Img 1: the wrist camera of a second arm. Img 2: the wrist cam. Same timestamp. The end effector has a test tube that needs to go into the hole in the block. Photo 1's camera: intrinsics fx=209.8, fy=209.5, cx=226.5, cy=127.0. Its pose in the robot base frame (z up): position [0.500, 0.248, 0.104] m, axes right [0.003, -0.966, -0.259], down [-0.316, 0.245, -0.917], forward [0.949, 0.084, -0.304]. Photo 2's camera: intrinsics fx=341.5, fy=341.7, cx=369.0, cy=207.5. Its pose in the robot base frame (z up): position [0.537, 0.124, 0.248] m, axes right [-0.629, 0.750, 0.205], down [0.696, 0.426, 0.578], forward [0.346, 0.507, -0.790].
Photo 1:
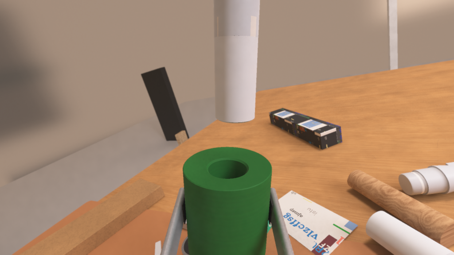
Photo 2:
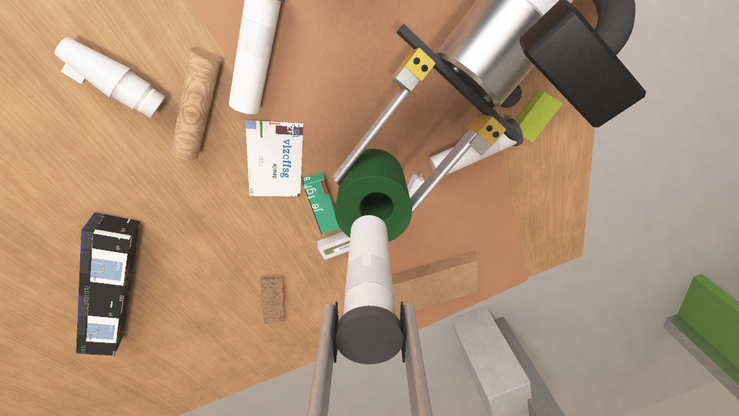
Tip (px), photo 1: (234, 118)
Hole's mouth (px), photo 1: (227, 167)
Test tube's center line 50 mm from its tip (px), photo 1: (236, 35)
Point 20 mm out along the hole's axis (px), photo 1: (227, 140)
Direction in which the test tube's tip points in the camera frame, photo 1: [0.00, 0.95, 0.32]
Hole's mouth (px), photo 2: (376, 208)
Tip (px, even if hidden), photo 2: (368, 230)
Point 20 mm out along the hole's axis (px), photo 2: (377, 220)
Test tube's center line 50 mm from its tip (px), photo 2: (369, 274)
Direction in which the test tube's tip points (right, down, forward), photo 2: [0.00, -0.45, 0.89]
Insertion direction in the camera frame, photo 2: [0.00, -0.45, 0.89]
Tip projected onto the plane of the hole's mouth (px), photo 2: (368, 209)
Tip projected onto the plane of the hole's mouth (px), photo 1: (234, 164)
